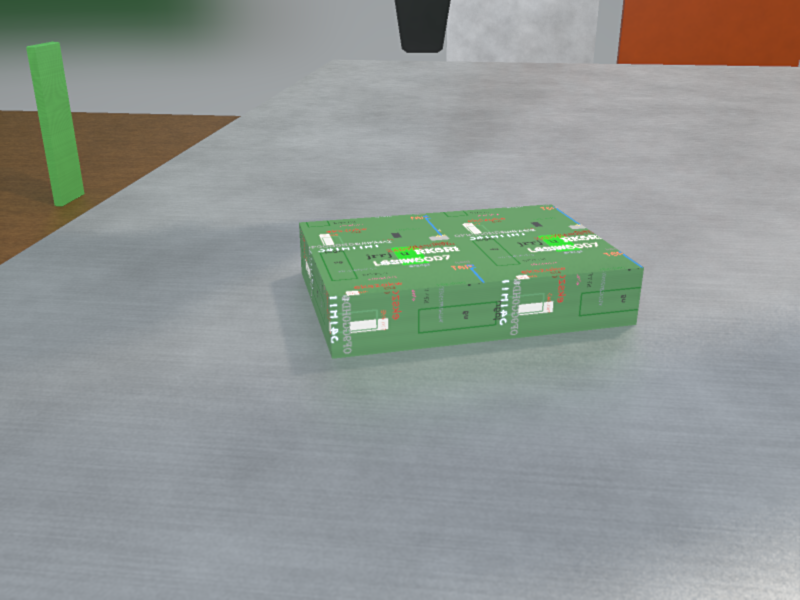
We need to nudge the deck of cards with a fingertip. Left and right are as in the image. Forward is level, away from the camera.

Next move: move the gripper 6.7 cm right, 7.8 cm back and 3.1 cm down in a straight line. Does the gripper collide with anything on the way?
No
